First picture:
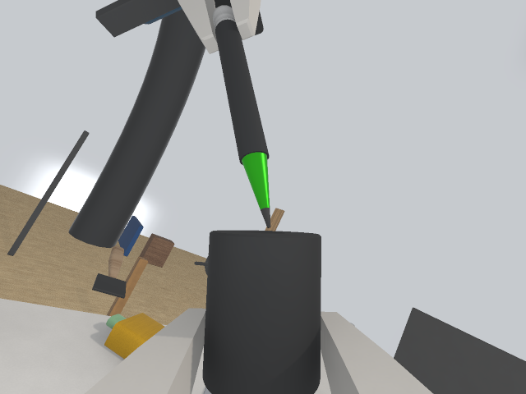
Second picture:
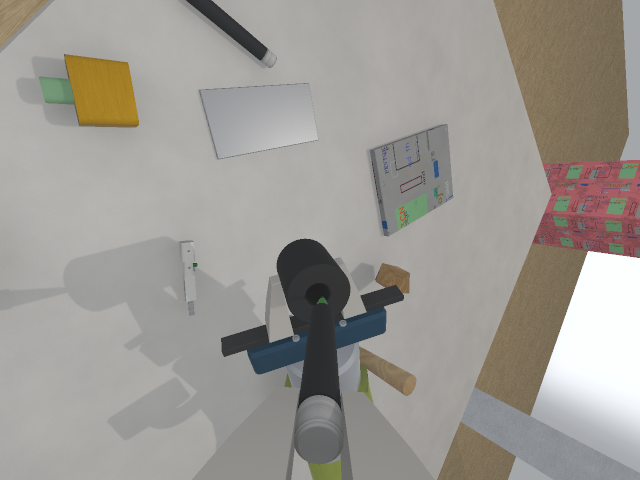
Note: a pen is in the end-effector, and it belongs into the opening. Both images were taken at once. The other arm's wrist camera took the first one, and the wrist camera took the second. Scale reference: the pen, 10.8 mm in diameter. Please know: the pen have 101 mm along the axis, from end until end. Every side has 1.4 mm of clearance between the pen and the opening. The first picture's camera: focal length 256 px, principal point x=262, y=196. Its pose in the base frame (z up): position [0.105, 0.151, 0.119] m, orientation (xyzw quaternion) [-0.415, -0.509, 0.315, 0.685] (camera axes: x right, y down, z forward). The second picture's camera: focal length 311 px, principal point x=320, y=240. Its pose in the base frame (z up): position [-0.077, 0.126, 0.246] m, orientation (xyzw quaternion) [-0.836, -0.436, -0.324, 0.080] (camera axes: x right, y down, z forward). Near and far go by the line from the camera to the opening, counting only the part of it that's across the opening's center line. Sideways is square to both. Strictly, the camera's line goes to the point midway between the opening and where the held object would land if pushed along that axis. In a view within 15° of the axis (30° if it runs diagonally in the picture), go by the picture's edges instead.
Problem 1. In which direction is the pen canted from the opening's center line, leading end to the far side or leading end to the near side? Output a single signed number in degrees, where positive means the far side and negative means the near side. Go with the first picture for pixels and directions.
-14.6

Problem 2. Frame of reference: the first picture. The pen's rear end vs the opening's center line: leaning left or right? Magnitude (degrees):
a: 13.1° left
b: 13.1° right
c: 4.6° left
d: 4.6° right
a

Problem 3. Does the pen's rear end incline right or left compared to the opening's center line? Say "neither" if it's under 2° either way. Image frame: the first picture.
left
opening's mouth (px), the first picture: x=262, y=232
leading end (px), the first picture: x=269, y=227
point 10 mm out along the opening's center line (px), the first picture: x=263, y=201
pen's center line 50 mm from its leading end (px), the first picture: x=243, y=104
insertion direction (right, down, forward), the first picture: [-0.03, 0.99, -0.10]
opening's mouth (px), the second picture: x=318, y=295
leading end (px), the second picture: x=322, y=296
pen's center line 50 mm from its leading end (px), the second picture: x=321, y=338
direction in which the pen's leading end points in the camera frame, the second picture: [0.02, -0.13, 0.99]
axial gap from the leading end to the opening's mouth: 2 mm
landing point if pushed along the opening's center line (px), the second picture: x=321, y=295
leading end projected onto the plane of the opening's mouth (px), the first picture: x=268, y=232

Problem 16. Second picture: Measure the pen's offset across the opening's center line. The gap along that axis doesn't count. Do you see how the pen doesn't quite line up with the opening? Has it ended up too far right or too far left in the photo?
It's ended up too far right.
